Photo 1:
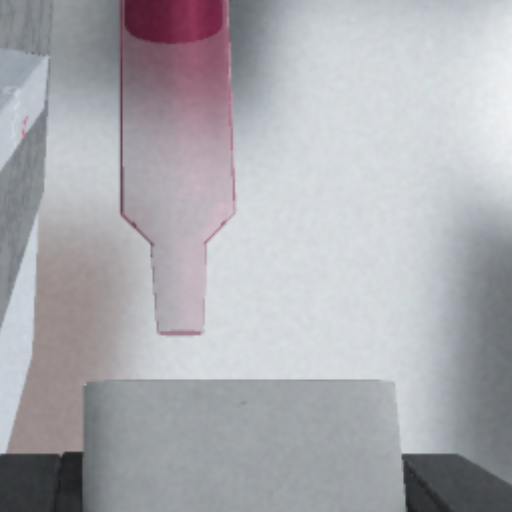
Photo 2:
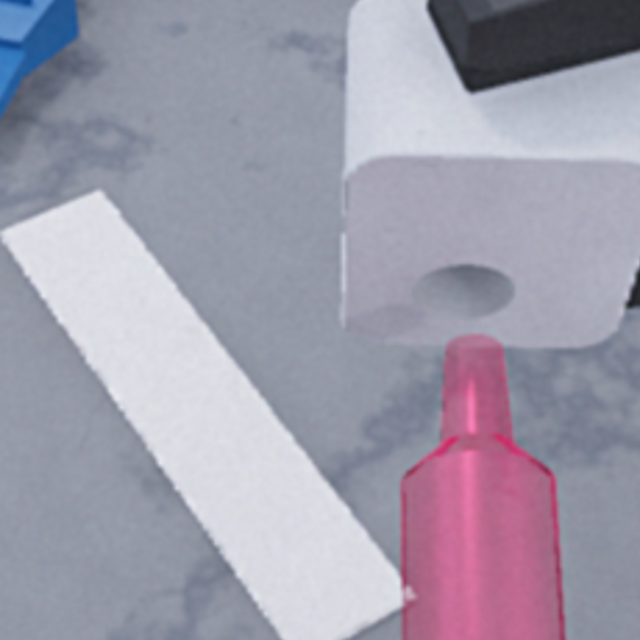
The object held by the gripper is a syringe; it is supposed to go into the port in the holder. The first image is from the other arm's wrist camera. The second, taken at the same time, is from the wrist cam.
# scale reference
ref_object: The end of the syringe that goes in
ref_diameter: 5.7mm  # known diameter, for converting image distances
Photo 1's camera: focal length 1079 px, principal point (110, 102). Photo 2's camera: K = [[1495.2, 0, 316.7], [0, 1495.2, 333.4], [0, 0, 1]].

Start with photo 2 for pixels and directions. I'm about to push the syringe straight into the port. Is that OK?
Yes. It's lined up and straight, so push it straight in.
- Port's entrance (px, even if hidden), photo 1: (177, 391)
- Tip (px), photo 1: (180, 333)
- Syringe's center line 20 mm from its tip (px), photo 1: (176, 136)
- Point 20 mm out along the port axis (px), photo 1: (173, 189)
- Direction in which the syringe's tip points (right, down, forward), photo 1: [0.00, 0.94, -0.33]
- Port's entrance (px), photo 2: (463, 292)
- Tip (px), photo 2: (473, 348)
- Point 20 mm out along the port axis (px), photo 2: (469, 518)
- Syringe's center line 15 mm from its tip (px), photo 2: (479, 522)
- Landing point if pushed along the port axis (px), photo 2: (471, 290)
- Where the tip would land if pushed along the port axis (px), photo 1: (181, 391)
